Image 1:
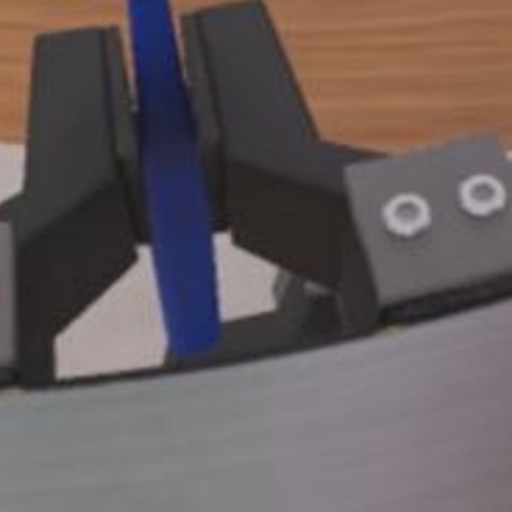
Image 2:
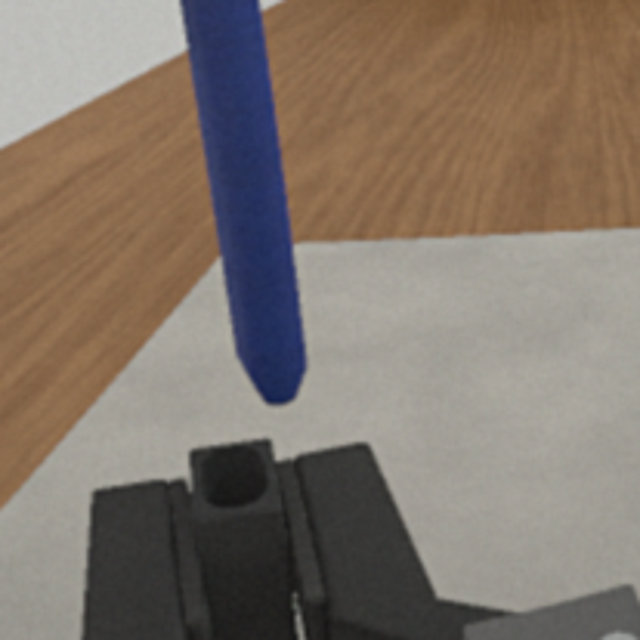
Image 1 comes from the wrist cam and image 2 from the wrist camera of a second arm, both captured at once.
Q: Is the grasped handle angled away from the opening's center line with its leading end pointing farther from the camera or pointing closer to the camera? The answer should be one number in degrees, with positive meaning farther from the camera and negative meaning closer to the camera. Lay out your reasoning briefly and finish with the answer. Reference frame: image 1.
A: If it were straight, the grasped handle would be seen about 25° from end-on
It's seen about 25° from end-on
Its tail end leans 25 - 25 = 0°
Final answer: 0
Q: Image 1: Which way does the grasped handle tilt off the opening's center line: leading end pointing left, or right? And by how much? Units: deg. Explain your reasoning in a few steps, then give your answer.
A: Leading end at (195, 345)
50 mm back along its center line: (177, 210)
If it were straight, that would be at (175, 211)
The difference has a component of 2.5 px right
At about 6.63 px/mm, that's 2.5 / 6.63 = 0.4 mm
Its tail end leans asin(0.4 / 50) = 0° that way
Final answer: 0 degrees
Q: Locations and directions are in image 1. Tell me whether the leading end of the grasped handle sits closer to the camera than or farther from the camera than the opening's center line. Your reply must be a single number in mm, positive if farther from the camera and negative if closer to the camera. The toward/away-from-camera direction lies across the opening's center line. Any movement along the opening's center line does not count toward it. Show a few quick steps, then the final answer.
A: Image 1: leading end at (195, 345), opening at (206, 390)
Image 2: leading end at (275, 390), opening at (233, 476)
Let g be the gap along the axis, d the offset away from image 1's camera, and s the offset to the right in image 1
s ≈ -0.8 mm
In image 1 it looks 9.2 mm out along the axis: 0.38 g + 0.92 d = 9.2
In image 2 it looks 8.2 mm out along the axis: 0.81 g - 0.03 d - 0.59 s = 8.2
Solving: g = 9.8 mm, d = 6.0 mm
Final answer: +6.0
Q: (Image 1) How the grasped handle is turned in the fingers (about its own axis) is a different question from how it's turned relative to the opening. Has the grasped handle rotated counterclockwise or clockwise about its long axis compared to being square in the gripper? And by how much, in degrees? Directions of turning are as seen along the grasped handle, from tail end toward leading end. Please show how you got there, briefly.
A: Across its leading end, its midline runs from (180, 351) to (210, 339)
Square in the fingers, that would run from (179, 348) to (211, 343)
So it's rolled about 14° counterclockwise
Final answer: 14 degrees counterclockwise
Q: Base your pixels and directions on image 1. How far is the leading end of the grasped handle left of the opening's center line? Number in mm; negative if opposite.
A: +0.8
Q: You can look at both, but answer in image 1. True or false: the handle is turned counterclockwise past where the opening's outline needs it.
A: True
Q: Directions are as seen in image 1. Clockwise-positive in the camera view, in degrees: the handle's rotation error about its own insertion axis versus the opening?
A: -14°
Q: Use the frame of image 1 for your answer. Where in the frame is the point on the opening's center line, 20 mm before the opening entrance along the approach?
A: (200, 350)
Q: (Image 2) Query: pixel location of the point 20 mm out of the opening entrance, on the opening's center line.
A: (207, 319)
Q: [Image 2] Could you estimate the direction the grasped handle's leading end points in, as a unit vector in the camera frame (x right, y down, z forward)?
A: [0.16, 0.93, 0.33]
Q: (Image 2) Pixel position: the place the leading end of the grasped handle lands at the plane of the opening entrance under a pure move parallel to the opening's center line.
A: (285, 464)
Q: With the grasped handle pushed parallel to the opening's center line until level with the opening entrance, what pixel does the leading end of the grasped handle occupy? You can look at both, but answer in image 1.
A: (198, 365)
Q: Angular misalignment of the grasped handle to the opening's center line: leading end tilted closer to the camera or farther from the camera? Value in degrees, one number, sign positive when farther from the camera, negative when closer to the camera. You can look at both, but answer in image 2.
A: 0
